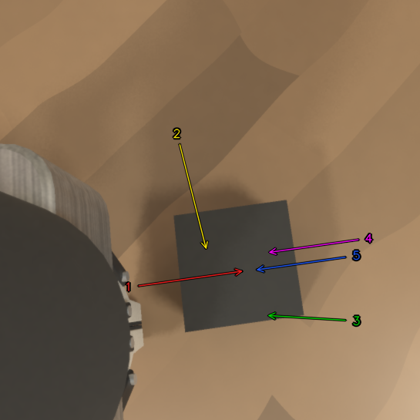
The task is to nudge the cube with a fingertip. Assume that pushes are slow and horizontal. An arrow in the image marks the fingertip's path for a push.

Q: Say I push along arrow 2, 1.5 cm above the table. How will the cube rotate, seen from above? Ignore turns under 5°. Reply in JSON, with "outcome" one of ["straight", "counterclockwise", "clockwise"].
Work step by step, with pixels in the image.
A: The push goes from [179, 144] to [205, 248].
In the image, it goes mostly down.
The center of mass is at [241, 268].
The push's line passes left of the center of mass.
Pushing down, left of the center of mass, turns it counterclockwise.
Answer: {"outcome": "counterclockwise"}
